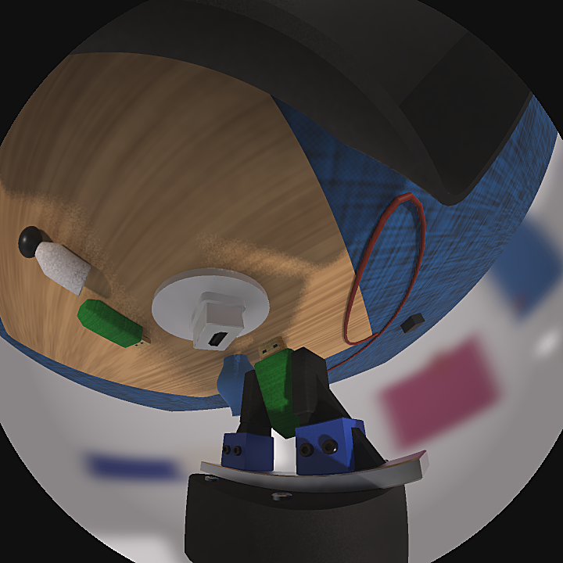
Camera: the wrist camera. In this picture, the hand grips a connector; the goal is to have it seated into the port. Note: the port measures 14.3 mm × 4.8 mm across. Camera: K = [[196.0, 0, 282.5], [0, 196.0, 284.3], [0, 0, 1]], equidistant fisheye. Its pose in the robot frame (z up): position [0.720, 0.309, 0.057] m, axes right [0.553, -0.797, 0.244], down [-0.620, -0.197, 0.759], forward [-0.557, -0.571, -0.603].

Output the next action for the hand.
Tilt the connector's rear end 3° left and 6° farther from the camera, pivoting on its tip. Roll it 29° counterclockwise, as seen from its rear end. Move the connector 24.5 mm left and 8.2 mm closer to the camera. Then slide it straight in.

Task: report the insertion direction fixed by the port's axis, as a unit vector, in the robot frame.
[0.00, 0.00, -1.00]

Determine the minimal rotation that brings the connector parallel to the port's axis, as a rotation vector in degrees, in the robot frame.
[0, -7, 0]

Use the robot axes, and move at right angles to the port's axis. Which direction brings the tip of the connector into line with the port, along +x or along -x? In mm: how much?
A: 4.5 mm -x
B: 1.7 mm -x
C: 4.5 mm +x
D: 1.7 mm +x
A

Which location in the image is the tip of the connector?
[269, 342]

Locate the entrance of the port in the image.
[216, 339]

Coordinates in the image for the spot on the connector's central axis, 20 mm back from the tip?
[282, 379]

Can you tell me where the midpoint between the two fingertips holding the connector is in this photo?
[283, 367]

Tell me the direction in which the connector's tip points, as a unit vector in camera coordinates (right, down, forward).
[-0.30, -0.68, 0.66]

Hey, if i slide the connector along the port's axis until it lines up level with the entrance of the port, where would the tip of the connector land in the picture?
[268, 338]

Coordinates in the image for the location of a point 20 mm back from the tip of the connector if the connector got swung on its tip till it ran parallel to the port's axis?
[279, 381]
